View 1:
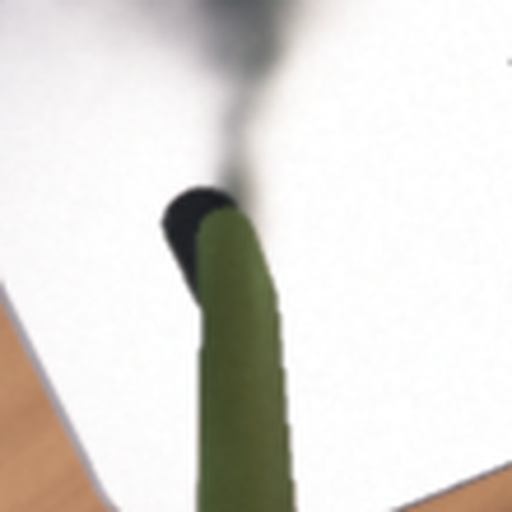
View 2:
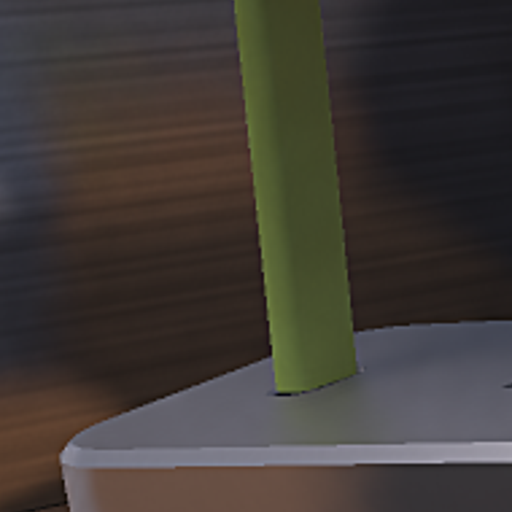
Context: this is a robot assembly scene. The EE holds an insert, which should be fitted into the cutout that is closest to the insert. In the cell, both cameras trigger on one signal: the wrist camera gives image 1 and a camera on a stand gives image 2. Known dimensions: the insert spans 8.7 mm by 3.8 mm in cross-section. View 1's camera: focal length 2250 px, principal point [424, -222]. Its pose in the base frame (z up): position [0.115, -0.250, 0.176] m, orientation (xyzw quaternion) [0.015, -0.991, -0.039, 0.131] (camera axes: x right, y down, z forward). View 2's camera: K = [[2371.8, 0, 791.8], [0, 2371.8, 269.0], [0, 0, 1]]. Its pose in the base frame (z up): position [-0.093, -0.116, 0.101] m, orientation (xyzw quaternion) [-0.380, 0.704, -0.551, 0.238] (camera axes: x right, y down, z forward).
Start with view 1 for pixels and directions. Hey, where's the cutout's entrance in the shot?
[216, 256]
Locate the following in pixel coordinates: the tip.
[240, 267]
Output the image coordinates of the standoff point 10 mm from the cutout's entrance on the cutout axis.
[206, 319]
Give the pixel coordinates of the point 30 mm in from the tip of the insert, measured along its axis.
[247, 463]
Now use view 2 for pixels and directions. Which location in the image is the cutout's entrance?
[315, 381]
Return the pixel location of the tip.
[317, 380]
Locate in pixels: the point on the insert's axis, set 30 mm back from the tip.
[281, 40]
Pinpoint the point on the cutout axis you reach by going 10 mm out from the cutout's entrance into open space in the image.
[295, 271]
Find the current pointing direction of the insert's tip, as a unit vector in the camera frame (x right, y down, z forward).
[0.07, 0.98, 0.19]
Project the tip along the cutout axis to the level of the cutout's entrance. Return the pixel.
[318, 384]
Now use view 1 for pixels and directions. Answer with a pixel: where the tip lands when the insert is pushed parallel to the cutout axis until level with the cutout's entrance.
[240, 265]
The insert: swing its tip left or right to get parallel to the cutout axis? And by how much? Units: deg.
right, 3°
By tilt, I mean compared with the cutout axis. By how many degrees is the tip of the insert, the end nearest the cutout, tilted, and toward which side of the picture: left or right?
3° to the left
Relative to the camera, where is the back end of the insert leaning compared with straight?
Toward the camera
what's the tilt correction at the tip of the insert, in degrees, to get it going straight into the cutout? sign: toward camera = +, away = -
+3°
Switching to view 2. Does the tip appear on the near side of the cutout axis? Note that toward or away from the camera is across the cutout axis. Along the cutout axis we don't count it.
yes
